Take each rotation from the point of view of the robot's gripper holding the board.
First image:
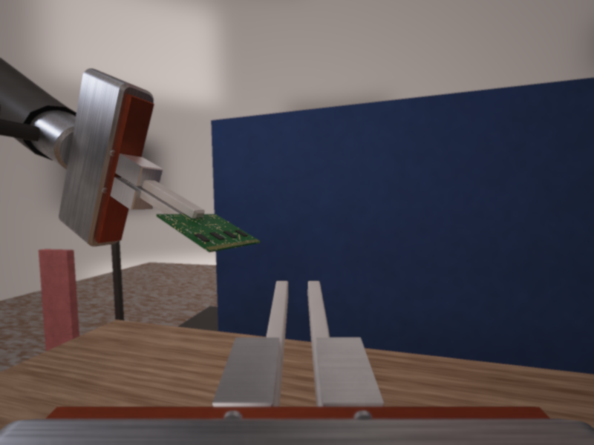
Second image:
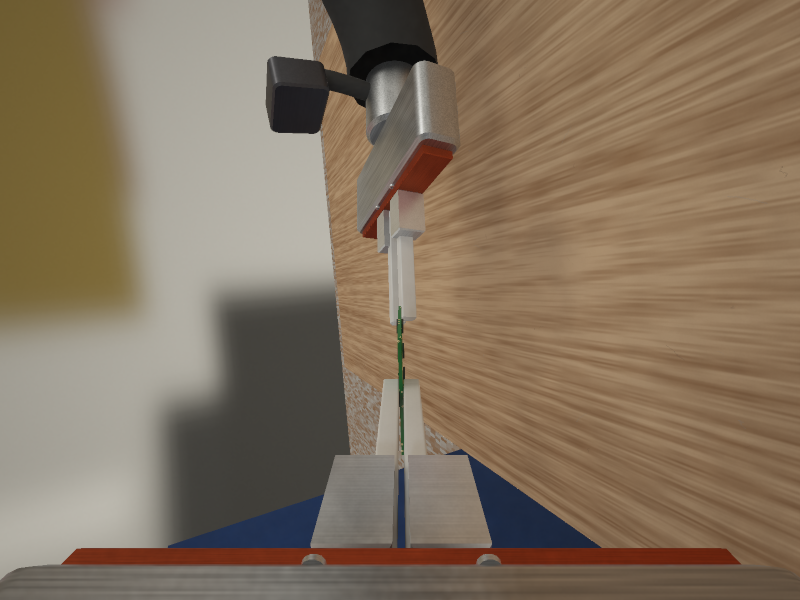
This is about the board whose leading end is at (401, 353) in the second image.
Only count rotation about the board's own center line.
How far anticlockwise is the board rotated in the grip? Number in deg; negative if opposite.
2
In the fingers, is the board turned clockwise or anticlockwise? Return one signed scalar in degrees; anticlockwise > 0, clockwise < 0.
2
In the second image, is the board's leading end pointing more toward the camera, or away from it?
away
